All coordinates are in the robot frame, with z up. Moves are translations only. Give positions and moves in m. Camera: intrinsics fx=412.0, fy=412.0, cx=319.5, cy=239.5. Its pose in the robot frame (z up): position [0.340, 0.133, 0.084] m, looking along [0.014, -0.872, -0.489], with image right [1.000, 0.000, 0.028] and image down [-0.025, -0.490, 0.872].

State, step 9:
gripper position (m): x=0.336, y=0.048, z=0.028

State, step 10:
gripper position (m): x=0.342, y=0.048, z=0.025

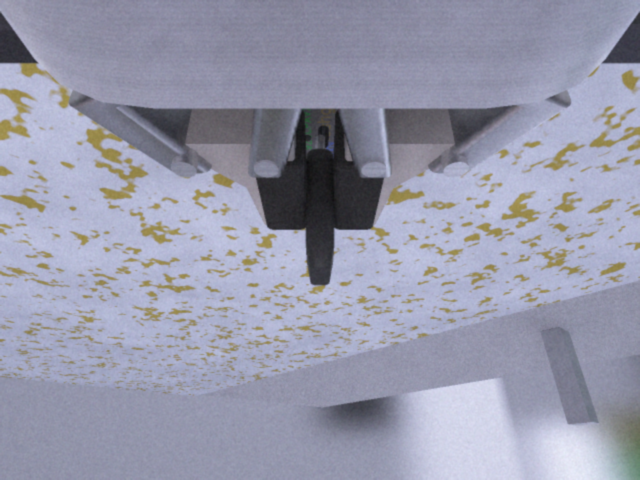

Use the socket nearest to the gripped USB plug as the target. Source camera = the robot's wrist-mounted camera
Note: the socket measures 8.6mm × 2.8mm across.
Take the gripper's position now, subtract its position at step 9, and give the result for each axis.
x=0.006, y=0.000, z=-0.003
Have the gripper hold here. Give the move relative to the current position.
x=0.000, y=0.000, z=0.000
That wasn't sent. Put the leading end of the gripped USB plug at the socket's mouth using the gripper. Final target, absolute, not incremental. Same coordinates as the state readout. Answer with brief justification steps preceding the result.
Now at x=0.342, y=0.048, z=0.025
Move by x=0.001, y=-0.001, z=-0.003
x: 0.342 + 0.001 = 0.343
y: 0.048 - 0.001 = 0.047
z: 0.025 - 0.003 = 0.022
Answer: x=0.343, y=0.047, z=0.022
